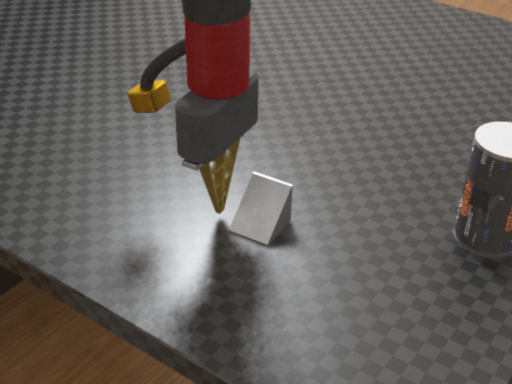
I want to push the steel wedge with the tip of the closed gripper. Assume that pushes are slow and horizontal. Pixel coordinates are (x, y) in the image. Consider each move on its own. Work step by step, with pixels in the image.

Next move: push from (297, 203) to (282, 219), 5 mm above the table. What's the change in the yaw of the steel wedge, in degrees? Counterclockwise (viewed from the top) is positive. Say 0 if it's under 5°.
Center of mass: (263, 210)
Looking along the push, its line passes 19 mm left of the center of mass.
Pushing on the left turns it clockwise.
Answer: -39

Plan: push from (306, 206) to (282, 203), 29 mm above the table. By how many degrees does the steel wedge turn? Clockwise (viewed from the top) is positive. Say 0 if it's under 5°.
Center of mass: (263, 210)
The line of the push goes through the center of mass.
That leaves almost no lever to turn it.
Answer: 0
